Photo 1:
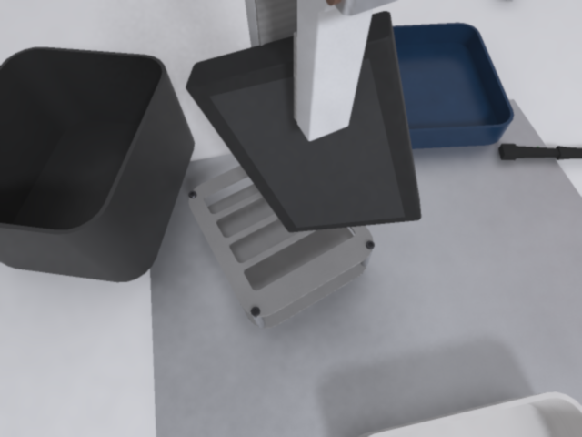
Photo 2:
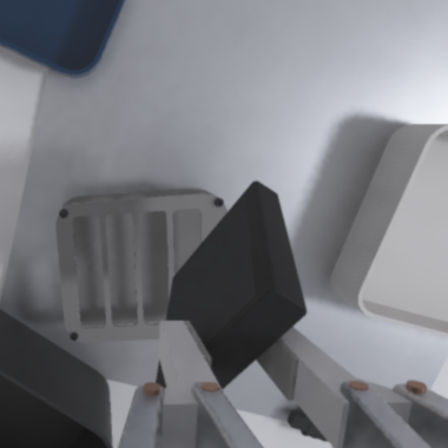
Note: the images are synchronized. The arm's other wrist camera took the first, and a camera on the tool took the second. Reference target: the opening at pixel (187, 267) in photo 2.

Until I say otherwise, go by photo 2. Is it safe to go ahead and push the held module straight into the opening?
No. Tilt the held module's rear end 12° right and 14° up in the image, pivoting on its leading end. Roll it 35° counterclockwise, as seen from its rear end. Shift the held module 9 mm left and 26 mm down in the image. Then push it straight in.
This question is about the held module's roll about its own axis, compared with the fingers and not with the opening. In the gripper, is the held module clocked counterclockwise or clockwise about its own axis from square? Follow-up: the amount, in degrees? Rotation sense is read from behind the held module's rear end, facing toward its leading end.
clockwise, 29°
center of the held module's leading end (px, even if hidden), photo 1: [350, 215]
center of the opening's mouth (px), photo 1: [300, 251]
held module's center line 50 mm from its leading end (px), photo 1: [323, 152]
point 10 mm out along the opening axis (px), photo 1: [300, 244]
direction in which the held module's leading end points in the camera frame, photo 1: [0.33, 0.53, 0.78]
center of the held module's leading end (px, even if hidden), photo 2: [221, 240]
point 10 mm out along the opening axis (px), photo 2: [190, 272]
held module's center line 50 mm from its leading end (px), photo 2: [221, 291]
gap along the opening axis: 39 mm
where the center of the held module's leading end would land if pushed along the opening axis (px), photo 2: [205, 225]
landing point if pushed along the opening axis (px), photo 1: [345, 246]
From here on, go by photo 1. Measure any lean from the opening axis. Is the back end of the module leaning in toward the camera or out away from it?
away
